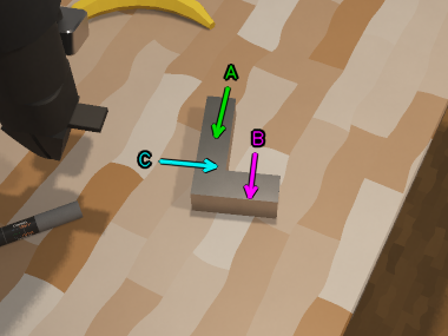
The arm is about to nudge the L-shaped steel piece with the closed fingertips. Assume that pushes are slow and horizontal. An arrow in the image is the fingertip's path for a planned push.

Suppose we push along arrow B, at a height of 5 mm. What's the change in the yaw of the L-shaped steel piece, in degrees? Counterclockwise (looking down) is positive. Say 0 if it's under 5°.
-10
